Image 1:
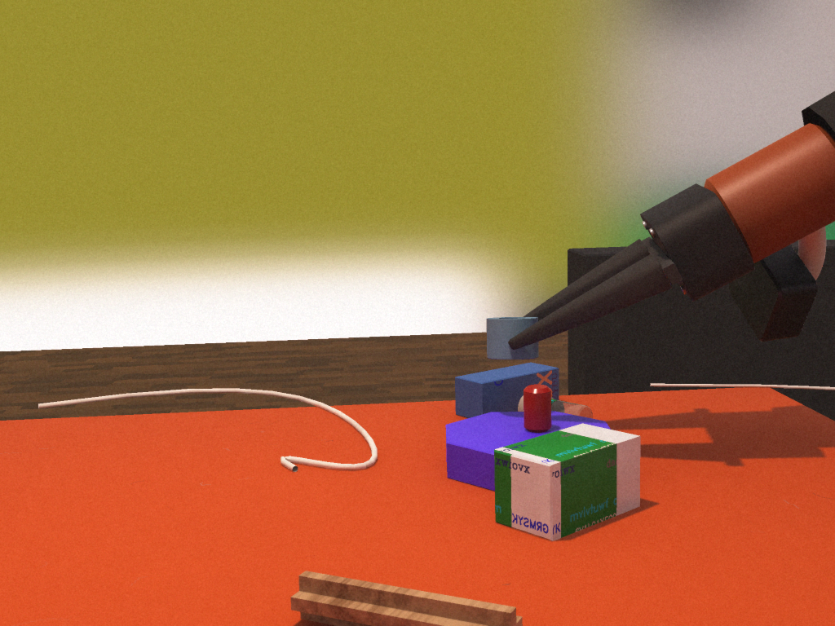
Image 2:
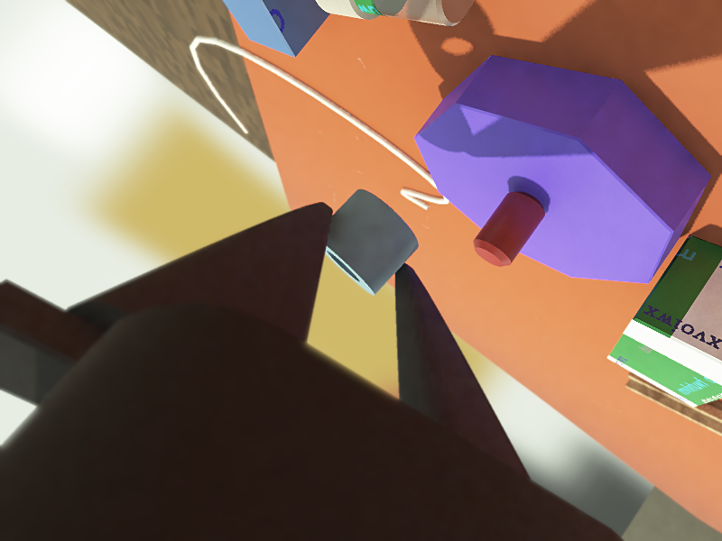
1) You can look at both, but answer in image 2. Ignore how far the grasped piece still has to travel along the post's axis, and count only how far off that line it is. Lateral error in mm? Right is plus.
-33 mm
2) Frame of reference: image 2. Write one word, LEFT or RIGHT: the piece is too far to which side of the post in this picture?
LEFT
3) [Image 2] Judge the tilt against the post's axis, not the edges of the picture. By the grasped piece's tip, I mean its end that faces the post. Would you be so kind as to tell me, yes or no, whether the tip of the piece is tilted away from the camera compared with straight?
Yes
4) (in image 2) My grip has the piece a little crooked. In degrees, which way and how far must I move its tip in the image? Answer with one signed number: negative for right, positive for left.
6°
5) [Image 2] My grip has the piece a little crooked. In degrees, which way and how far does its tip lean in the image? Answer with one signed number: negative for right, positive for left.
-6°
